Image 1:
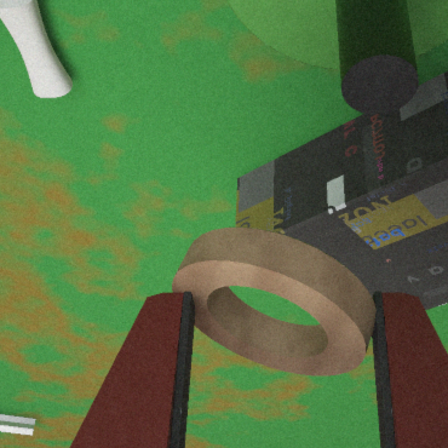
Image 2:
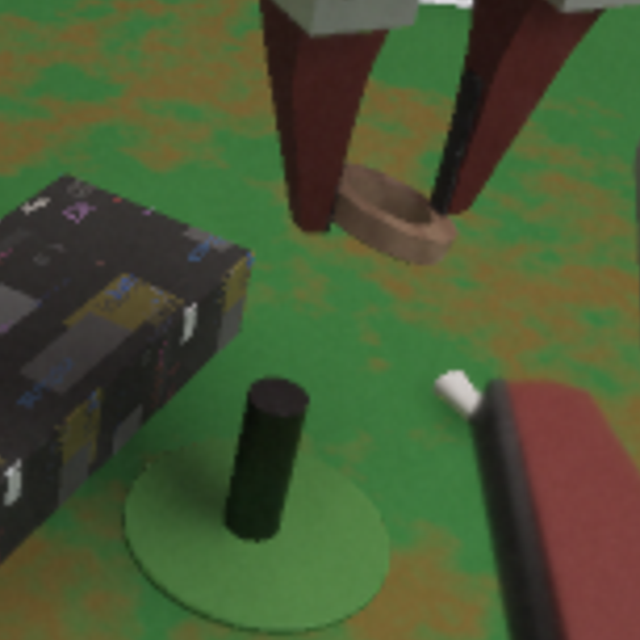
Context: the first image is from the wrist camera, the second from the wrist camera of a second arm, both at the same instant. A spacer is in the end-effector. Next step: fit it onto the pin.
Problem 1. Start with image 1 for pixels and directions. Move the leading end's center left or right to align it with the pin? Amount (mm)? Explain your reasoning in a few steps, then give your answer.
Leading end at [280, 290], pin at [379, 86]
Gap along the axis ≈ 33.3 mm
Pushed straight on, it lands at [280, 101]
Its miss has a component of 99.6 px left
Scale that way ≈ 6.71 px/mm
Offset = 99.6 / 6.71 = 14.8 mm
=> right, 14.8 mm
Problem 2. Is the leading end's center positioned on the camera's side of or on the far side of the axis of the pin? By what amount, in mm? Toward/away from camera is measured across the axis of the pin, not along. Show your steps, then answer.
Image 1: leading end at [280, 290], pin at [379, 86]
Image 2: leading end at [378, 225], pin at [278, 396]
Let g be the gap along the axis, d the offset away from image 1's camera, and s the offset to the right in image 1
s ≈ -14.8 mm
In image 1 it looks 22.6 mm out along the axis: 0.68 g + 0.73 d + 0.08 s = 22.6
In image 2 it looks 10.5 mm across the axis (right is positive): -0.63 d - 0.77 s = 10.5
Solving: g = 33.4 mm, d = 1.4 mm
=> far side, 1.4 mm
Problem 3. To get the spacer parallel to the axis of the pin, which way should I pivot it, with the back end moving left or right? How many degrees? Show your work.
Leading end at [280, 290]
10 mm back along its center line: [252, 358]
If it were straight, that would be at [280, 363]
The difference has a component of 27.8 px left
At about 8.42 px/mm, that's 27.8 / 8.42 = 3.3 mm
Its back end leans asin(3.3 / 10) = 19° that way, so its leading end points right
=> right, 19°
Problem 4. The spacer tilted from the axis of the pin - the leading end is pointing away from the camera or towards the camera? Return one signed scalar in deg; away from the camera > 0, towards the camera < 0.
2
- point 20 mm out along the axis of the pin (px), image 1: [391, 192]
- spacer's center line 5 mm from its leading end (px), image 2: [392, 201]
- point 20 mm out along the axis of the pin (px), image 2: [297, 308]
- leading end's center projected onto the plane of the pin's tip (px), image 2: [341, 374]
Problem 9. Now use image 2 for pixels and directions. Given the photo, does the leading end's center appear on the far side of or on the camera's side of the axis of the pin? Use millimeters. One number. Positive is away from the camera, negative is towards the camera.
10.8
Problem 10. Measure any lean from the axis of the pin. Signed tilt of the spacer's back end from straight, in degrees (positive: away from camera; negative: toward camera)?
+11°
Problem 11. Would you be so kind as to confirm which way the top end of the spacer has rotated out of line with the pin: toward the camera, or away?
Away
